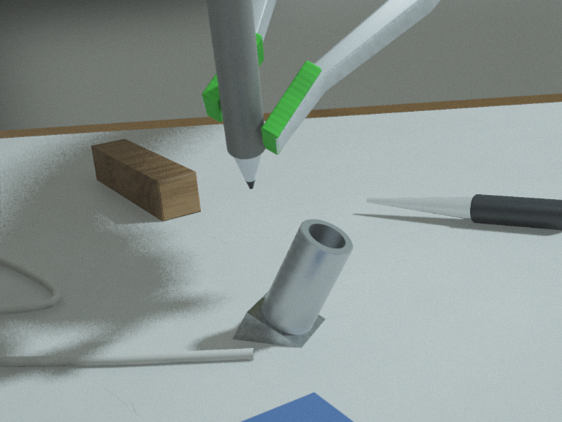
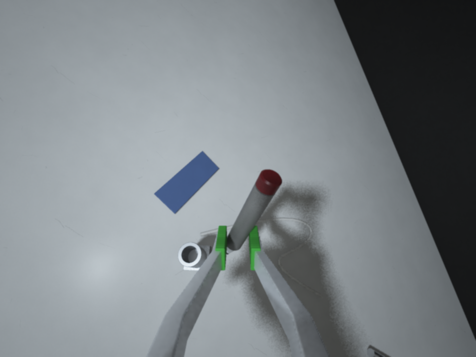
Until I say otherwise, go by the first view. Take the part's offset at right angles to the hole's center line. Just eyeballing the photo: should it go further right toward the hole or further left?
It should go further right.
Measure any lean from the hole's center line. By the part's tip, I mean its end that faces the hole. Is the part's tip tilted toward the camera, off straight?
No.
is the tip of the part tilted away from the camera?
yes
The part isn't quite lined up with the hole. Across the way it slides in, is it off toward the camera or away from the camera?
away
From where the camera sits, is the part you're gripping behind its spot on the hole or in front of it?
Behind
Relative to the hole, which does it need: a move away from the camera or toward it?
toward
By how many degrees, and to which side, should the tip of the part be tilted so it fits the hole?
21° to the left
